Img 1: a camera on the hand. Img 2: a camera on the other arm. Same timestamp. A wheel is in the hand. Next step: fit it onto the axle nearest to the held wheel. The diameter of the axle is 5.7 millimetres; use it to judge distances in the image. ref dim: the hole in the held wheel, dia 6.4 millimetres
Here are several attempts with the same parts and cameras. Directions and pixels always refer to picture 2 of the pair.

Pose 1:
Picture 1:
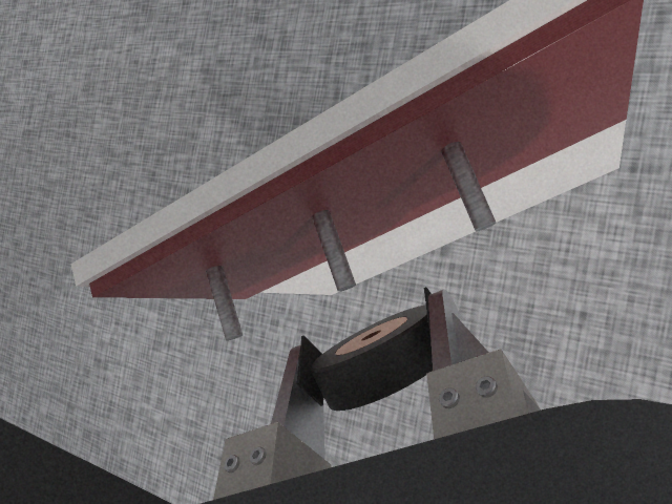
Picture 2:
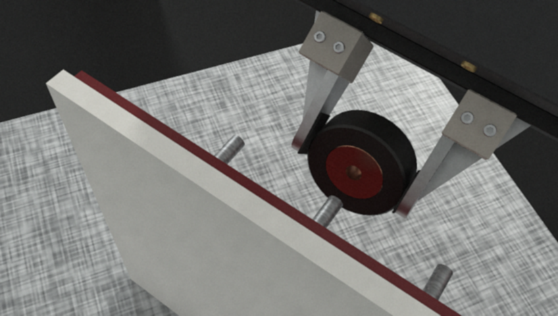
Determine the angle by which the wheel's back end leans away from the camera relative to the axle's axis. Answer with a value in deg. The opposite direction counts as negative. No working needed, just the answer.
16

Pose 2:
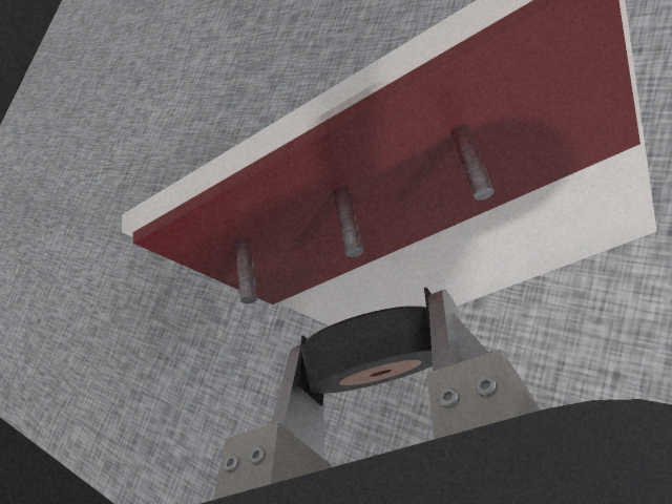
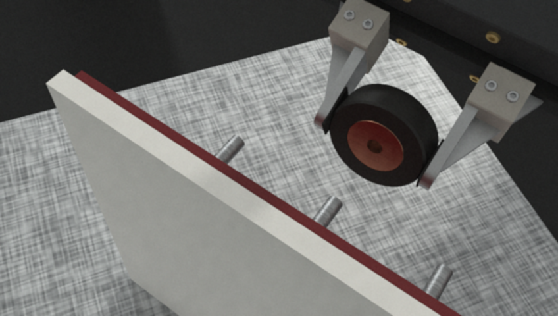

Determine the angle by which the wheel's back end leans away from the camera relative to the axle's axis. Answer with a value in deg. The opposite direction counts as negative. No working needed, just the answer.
8
